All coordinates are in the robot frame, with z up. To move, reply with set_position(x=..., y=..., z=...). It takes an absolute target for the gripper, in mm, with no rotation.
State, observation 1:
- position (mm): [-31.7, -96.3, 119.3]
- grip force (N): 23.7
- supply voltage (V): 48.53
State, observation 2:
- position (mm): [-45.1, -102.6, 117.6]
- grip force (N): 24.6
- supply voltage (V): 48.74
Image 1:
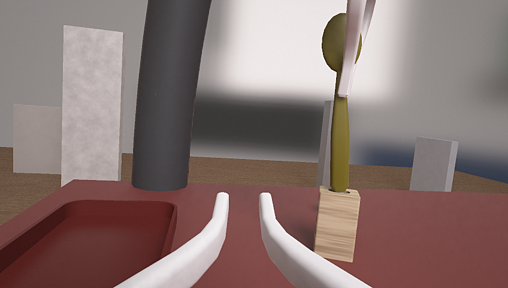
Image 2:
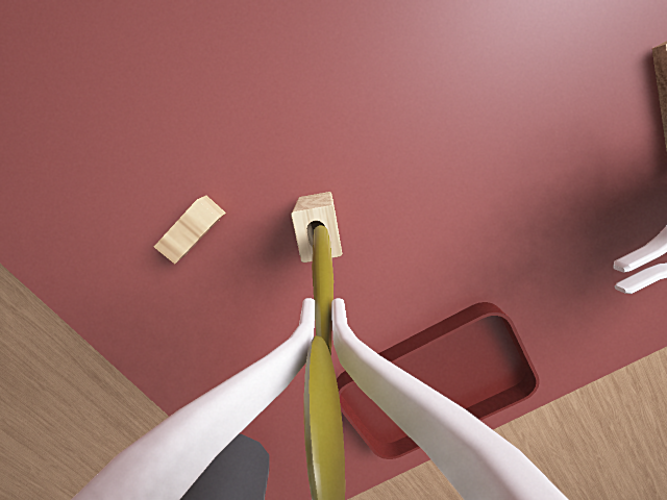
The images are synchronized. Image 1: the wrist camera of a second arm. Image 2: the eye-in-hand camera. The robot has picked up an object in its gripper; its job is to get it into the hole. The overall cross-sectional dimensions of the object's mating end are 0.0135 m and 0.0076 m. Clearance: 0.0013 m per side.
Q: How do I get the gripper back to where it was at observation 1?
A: set_position(x=-31.7, y=-96.3, z=119.3)
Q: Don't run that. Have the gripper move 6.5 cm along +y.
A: set_position(x=-45.1, y=-37.6, z=117.6)
